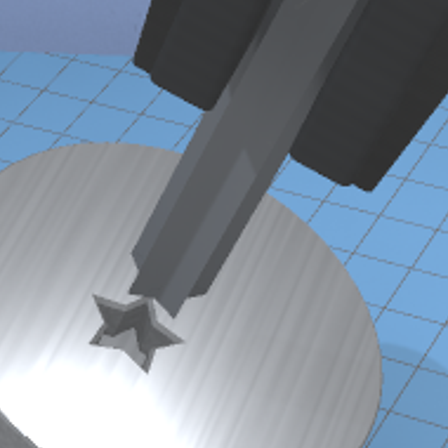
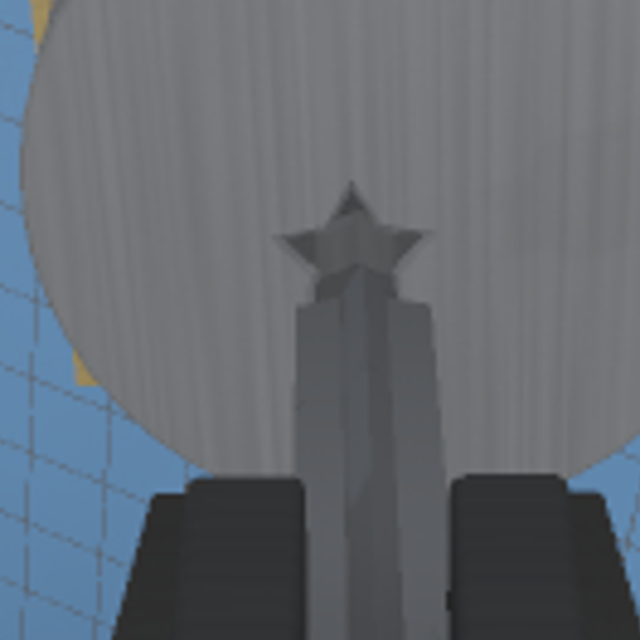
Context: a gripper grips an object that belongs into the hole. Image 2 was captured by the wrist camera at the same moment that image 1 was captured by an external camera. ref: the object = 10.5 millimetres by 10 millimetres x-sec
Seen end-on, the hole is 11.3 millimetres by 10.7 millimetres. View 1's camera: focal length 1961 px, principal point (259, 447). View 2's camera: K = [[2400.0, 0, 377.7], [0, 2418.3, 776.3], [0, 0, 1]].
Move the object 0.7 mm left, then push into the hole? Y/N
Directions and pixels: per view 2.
Yes. It's already straight, so go ahead.
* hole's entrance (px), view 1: (133, 329)
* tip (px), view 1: (163, 283)
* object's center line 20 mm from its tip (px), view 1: (221, 179)
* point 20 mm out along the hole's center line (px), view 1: (184, 229)
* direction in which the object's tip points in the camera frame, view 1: [-0.37, 0.54, 0.76]
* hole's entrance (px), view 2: (354, 261)
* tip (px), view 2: (363, 325)
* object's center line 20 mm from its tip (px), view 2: (368, 465)
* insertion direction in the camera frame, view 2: [0.00, -0.63, 0.78]
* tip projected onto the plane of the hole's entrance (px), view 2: (363, 263)
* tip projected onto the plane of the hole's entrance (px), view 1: (137, 333)
